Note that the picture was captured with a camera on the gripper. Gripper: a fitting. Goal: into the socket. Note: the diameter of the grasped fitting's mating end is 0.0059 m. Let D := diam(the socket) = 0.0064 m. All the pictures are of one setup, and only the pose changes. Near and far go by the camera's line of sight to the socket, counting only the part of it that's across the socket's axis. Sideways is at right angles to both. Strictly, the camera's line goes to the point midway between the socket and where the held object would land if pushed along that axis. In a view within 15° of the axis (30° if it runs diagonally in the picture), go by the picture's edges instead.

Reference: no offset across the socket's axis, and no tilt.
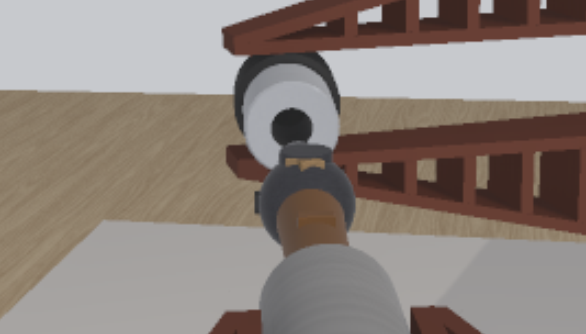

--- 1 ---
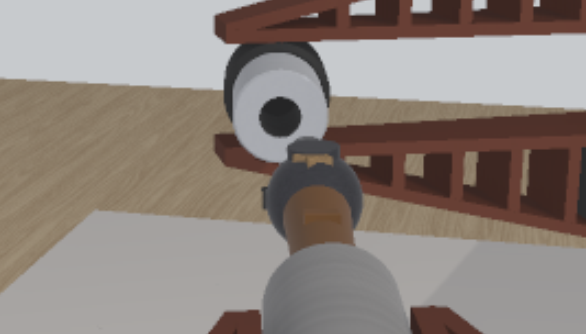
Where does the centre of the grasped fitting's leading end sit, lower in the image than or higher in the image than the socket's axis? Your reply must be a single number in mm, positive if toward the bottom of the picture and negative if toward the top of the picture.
1.0
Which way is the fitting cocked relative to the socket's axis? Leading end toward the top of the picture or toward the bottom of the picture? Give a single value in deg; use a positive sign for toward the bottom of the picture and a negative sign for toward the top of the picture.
0
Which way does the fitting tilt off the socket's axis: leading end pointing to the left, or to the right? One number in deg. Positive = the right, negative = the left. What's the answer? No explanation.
1
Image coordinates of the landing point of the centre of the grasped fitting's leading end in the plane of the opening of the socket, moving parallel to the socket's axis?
(300, 123)

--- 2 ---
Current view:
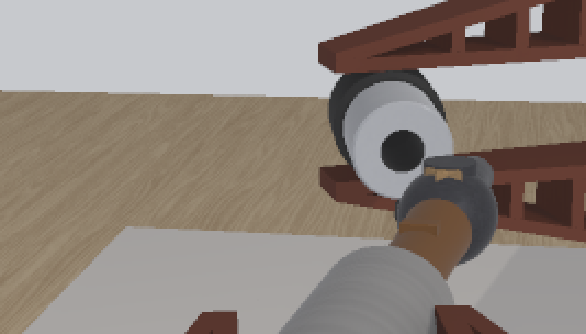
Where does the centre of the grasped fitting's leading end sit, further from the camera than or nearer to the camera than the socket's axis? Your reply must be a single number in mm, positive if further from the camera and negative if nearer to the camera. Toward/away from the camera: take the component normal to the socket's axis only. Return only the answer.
5.1
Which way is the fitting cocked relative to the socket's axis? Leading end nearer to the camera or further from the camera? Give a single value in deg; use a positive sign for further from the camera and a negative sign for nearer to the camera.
11
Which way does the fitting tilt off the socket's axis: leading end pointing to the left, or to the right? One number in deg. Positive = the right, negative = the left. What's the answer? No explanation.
15
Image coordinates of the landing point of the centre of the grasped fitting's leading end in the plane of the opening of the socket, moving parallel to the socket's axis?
(459, 155)

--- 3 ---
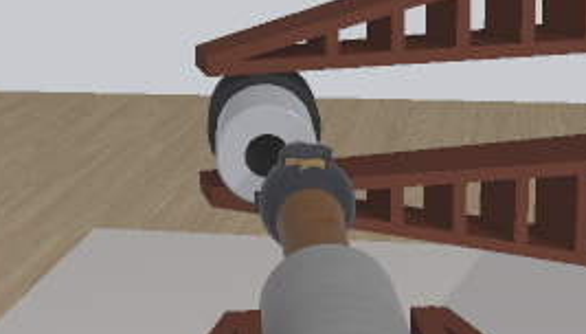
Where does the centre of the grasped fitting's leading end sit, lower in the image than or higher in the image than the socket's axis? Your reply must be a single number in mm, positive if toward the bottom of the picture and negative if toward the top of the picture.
-0.4
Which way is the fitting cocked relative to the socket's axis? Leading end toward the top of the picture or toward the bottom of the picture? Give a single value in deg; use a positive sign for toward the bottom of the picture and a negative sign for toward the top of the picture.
0
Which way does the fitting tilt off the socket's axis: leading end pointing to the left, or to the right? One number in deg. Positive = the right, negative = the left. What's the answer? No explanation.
0
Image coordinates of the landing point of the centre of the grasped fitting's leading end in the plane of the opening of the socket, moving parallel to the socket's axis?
(296, 153)

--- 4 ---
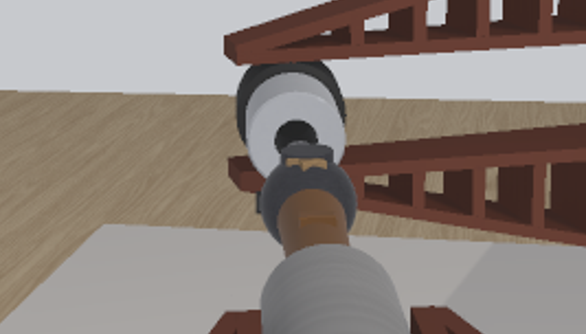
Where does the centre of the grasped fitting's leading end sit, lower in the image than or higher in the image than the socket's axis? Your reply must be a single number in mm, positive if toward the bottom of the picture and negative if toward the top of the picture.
-0.2
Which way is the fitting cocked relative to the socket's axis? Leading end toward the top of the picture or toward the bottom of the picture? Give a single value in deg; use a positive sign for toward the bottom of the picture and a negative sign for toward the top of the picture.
0
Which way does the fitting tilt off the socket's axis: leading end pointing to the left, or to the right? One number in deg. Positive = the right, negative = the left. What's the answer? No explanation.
0
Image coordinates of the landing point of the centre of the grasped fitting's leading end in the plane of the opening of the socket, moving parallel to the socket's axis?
(295, 139)

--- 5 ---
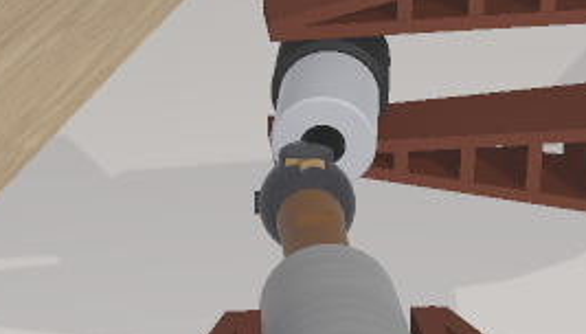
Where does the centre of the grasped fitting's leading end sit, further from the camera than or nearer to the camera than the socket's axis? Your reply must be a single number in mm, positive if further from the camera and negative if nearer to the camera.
2.5
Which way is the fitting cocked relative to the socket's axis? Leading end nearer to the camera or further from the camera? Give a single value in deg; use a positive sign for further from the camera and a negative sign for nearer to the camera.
16
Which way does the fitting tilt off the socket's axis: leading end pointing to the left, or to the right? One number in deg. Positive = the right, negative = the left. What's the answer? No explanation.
-5
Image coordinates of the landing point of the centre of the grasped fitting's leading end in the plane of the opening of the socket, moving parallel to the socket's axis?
(298, 156)

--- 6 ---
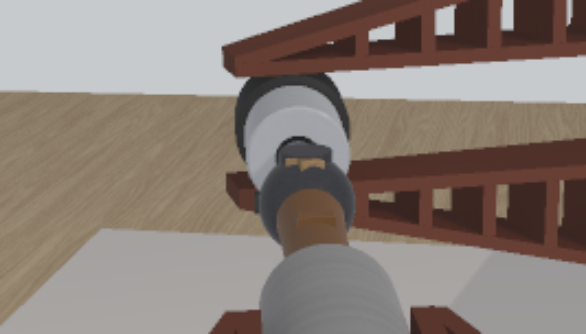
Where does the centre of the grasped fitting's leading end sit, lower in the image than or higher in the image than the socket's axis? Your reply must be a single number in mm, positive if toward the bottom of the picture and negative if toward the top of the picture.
-0.1
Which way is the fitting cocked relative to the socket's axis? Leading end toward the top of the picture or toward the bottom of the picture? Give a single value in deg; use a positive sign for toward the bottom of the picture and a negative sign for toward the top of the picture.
0
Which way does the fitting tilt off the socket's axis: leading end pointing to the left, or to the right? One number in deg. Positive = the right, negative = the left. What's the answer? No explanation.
0
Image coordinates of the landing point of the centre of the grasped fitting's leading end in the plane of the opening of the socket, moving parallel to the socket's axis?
(297, 157)
